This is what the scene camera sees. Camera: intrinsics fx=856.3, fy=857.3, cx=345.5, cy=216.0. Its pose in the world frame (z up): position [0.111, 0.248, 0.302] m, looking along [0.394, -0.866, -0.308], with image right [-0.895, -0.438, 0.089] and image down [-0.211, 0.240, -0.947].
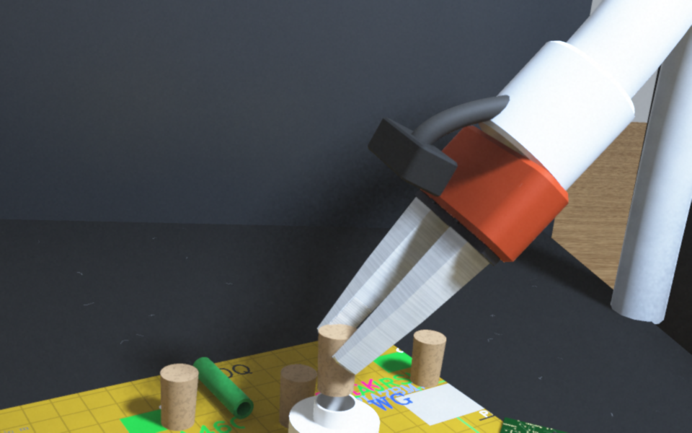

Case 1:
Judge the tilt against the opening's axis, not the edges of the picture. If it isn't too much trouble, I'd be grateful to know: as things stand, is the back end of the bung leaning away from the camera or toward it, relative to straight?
Away

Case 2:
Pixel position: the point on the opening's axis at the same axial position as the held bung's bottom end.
(337, 389)

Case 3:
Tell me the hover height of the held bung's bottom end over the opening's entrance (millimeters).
9.0 mm

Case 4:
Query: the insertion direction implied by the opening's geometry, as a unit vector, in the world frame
[0.00, 0.00, -1.00]

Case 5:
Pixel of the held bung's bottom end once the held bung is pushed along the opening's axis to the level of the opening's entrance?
(334, 400)

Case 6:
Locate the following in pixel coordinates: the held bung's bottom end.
(335, 388)

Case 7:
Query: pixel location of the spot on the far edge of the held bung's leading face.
(336, 380)

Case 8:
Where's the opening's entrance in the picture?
(336, 401)

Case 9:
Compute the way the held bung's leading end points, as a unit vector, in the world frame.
[-0.05, 0.05, -1.00]

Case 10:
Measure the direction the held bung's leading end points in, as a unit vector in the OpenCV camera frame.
[-0.06, 0.97, 0.24]

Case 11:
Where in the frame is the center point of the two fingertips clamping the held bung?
(334, 352)

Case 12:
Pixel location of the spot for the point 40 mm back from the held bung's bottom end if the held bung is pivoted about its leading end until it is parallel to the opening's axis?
(340, 333)

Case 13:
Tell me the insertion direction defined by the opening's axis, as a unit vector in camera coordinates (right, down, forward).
[-0.09, 0.95, 0.31]

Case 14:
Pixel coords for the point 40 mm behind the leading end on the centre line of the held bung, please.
(339, 331)

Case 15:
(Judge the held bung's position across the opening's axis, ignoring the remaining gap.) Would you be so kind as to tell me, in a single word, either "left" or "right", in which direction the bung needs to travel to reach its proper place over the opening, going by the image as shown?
right

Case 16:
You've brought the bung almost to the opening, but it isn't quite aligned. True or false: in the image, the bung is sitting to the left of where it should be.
True
